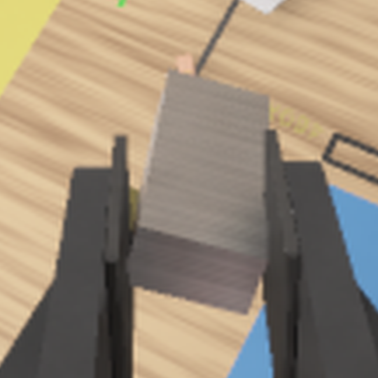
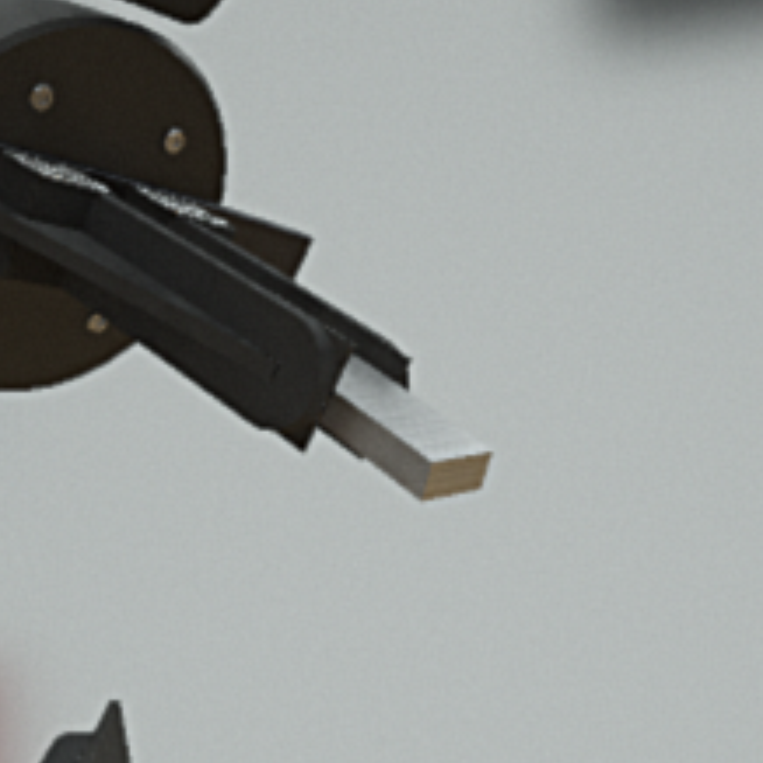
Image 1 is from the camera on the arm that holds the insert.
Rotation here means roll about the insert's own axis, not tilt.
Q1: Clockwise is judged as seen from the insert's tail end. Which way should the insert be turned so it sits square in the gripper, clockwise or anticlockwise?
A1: Anticlockwise

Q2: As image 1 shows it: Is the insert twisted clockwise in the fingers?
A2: Yes

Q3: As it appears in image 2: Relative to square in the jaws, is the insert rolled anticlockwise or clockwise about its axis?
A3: Anticlockwise
